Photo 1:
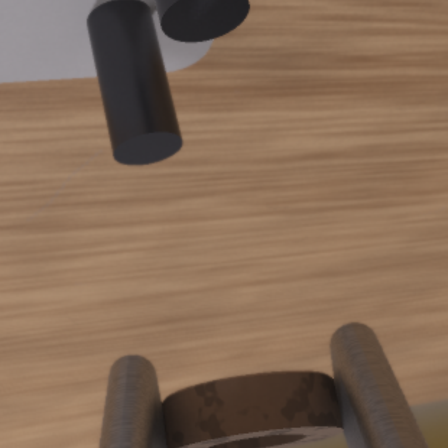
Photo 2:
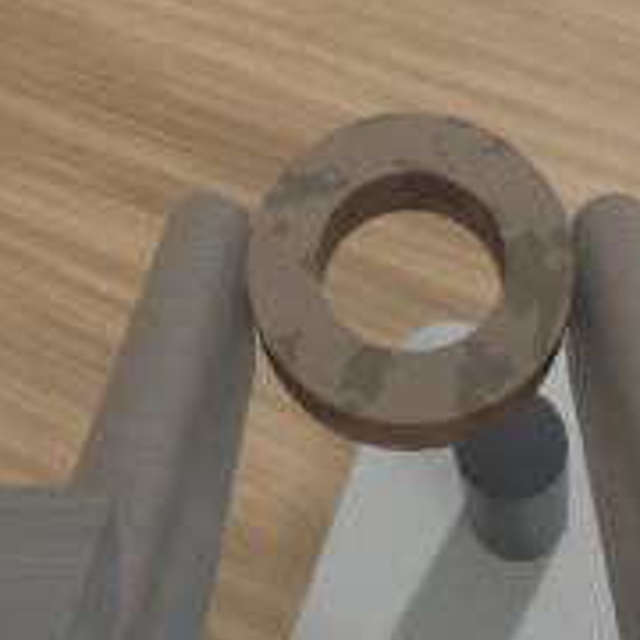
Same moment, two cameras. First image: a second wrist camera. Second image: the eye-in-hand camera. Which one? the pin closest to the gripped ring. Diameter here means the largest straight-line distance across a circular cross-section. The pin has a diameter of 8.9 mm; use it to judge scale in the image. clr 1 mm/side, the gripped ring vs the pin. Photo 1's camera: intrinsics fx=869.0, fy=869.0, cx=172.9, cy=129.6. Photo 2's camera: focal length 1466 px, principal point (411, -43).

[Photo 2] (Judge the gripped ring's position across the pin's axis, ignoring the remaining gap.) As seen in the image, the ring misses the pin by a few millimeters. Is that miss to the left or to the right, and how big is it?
To the left, 4.8 mm
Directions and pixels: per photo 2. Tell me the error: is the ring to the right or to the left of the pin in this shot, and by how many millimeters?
To the left, 4.8 millimeters
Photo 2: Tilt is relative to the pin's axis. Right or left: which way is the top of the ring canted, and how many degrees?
Right, 5 degrees
